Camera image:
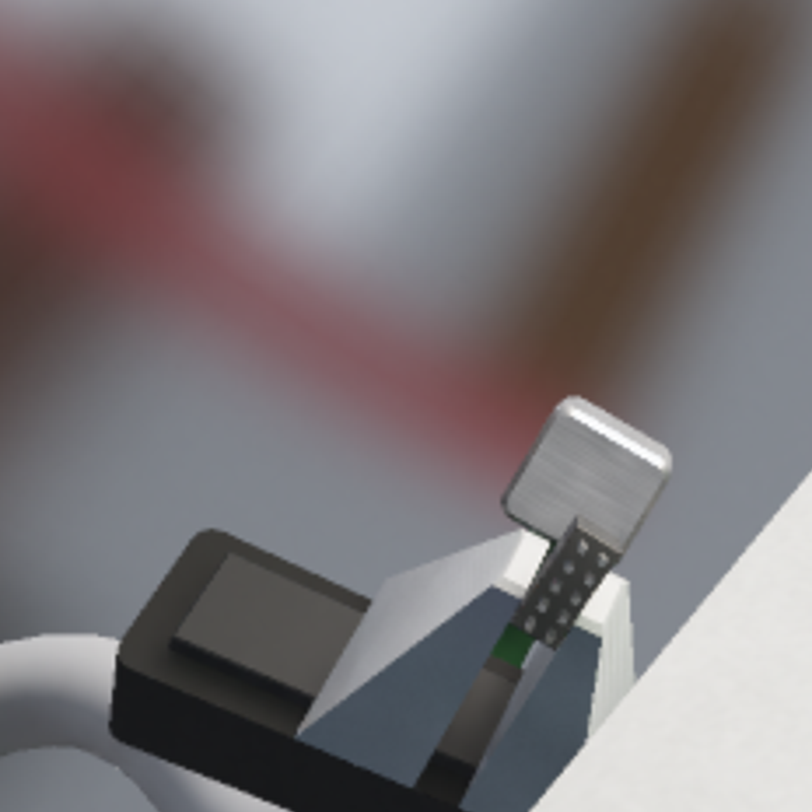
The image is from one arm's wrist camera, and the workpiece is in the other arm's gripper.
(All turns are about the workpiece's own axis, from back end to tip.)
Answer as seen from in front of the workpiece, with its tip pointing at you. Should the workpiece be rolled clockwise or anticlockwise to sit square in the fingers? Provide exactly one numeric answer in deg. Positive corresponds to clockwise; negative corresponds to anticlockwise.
-6
